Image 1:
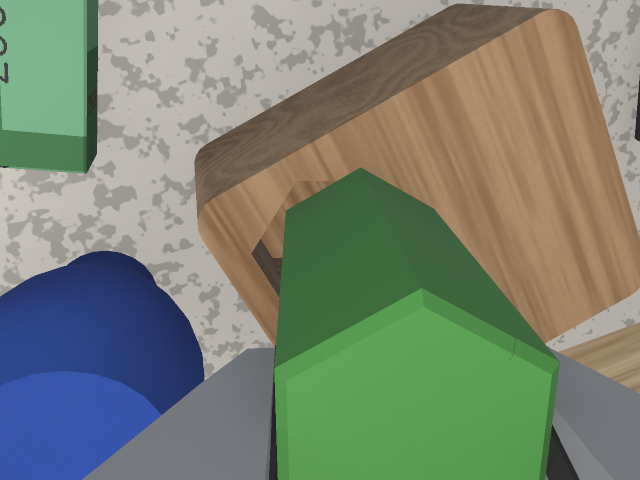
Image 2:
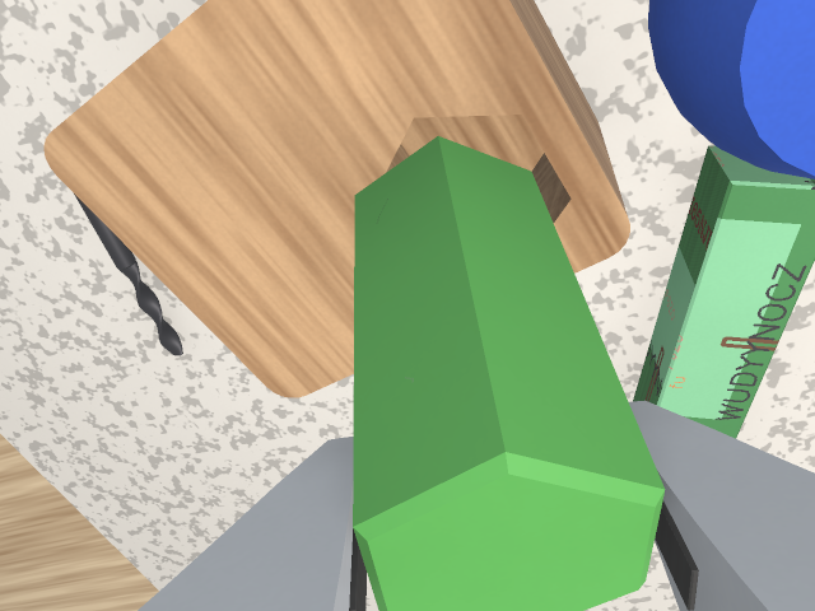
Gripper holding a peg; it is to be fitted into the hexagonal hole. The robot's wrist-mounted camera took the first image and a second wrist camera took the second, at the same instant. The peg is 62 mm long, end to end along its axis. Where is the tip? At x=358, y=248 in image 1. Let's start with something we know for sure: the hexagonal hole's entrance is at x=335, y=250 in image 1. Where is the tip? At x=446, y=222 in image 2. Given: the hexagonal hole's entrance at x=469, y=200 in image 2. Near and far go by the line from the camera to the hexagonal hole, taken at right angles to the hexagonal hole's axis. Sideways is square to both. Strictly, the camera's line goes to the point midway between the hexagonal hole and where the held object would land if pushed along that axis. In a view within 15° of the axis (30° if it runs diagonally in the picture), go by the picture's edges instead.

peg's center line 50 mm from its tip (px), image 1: x=398, y=381
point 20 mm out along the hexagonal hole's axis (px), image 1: x=361, y=295
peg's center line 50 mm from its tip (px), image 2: x=492, y=466
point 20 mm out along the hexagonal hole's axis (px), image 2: x=463, y=263
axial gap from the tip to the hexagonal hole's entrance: 4 mm
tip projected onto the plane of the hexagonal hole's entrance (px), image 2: x=447, y=211
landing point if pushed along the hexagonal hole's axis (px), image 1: x=353, y=240

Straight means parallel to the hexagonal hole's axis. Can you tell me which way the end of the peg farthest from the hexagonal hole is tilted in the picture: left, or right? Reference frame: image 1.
Left

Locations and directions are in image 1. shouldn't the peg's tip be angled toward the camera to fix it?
yes

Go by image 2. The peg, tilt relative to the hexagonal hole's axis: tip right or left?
left

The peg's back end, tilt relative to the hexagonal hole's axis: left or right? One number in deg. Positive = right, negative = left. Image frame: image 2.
+10
